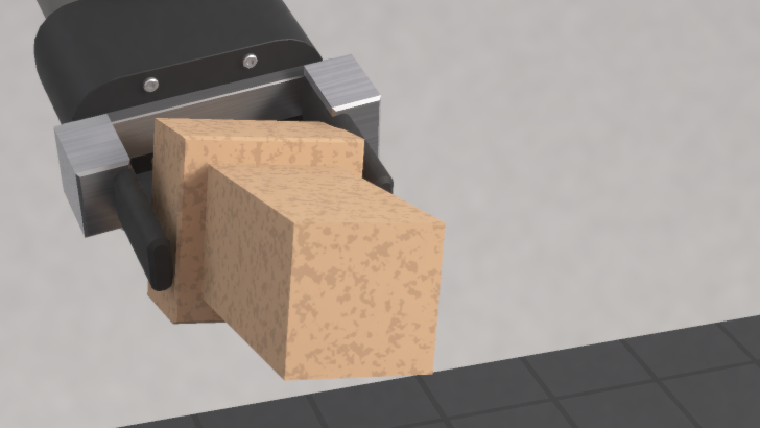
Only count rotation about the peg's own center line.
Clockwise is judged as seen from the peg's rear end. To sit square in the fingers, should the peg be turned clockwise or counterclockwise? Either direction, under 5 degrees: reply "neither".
Clockwise
